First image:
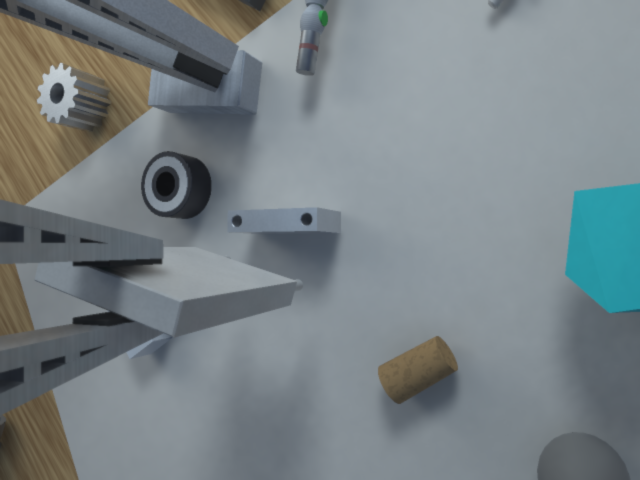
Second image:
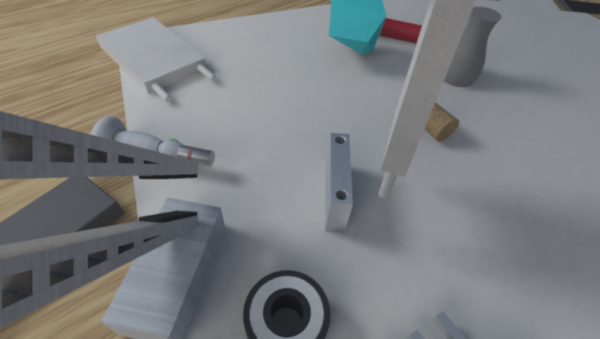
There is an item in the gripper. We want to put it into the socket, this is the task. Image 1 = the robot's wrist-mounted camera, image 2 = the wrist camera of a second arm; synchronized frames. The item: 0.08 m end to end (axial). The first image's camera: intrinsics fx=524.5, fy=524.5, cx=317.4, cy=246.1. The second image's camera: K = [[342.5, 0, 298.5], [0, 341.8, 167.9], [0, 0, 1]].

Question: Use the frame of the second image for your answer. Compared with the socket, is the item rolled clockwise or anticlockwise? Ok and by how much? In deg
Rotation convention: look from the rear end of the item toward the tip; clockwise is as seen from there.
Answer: Clockwise, 16°

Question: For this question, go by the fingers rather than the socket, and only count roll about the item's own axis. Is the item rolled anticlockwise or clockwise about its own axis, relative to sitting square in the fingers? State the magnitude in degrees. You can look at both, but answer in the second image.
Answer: Clockwise, 16°

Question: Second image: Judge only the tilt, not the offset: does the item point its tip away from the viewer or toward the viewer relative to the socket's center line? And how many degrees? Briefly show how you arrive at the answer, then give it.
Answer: Tip at (389, 169)
50 mm back along its center line: (430, 50)
If it were straight, that would be at (432, 59)
The difference has a component of 9.6 px away from the viewer
At about 1.77 px/mm, that's 9.6 / 1.77 = 5.4 mm
Its rear end leans asin(5.4 / 50) = 6° that way, so its tip points toward the viewer
Answer: Toward, 6°

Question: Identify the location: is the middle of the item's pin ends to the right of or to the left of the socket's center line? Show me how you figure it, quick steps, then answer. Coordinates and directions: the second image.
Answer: Tip at (389, 169), socket at (340, 165)
Gap along the axis ≈ 2.1 mm
Pushed straight in, it lands at (388, 173)
Its miss has a component of 47.4 px to the right
Scale that way ≈ 2.5 px/mm
Offset = 47.4 / 2.5 = 19.0 mm
Answer: Right

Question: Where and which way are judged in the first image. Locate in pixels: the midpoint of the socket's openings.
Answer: (270, 220)

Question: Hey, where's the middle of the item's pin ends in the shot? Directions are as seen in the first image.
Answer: (262, 272)

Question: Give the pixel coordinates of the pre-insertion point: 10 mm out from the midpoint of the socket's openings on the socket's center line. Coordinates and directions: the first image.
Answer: (255, 218)

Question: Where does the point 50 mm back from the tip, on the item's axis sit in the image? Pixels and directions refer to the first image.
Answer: (182, 281)

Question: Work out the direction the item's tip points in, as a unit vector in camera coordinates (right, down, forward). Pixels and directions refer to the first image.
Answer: [0.33, 0.00, 0.94]

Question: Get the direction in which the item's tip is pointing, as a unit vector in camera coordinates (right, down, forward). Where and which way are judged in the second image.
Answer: [-0.07, 0.72, 0.69]

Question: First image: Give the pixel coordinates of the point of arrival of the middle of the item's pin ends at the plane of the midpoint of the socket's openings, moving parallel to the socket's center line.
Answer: (265, 272)

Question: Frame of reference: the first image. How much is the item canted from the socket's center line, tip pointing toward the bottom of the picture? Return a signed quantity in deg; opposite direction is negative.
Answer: -1
